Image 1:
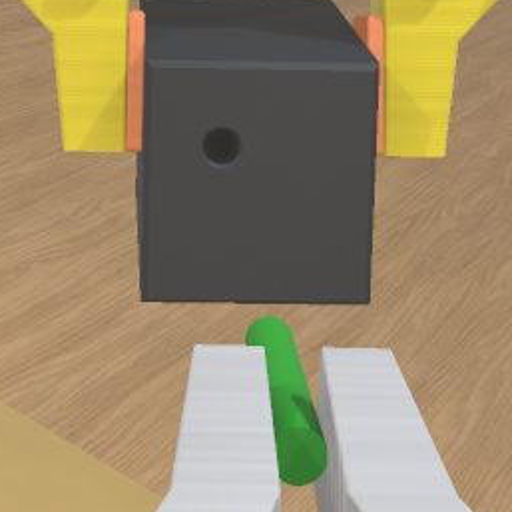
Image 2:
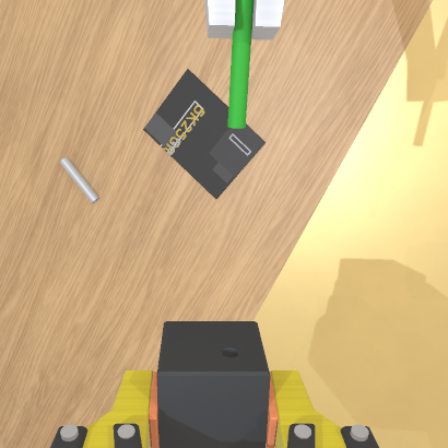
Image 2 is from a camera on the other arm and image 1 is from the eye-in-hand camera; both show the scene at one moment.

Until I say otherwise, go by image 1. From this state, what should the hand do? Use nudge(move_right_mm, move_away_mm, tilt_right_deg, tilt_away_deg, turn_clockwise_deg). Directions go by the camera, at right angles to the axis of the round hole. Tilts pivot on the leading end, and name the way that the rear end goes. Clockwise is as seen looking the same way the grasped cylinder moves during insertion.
nudge(0.0, -0.1, 0, 6, 0)
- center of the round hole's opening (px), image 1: (221, 147)
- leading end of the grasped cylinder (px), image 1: (268, 339)
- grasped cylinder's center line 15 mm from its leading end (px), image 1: (282, 393)
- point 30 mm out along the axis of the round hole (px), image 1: (239, 219)
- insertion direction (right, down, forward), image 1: [-0.02, -0.12, 0.99]
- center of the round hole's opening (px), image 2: (230, 352)
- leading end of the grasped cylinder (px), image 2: (236, 126)
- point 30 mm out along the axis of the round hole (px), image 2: (232, 256)
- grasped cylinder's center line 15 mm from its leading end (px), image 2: (240, 61)
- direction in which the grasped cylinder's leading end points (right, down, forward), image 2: [-0.02, 0.88, 0.48]
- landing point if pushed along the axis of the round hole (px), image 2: (230, 352)
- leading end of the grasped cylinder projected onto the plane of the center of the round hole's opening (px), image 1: (221, 148)
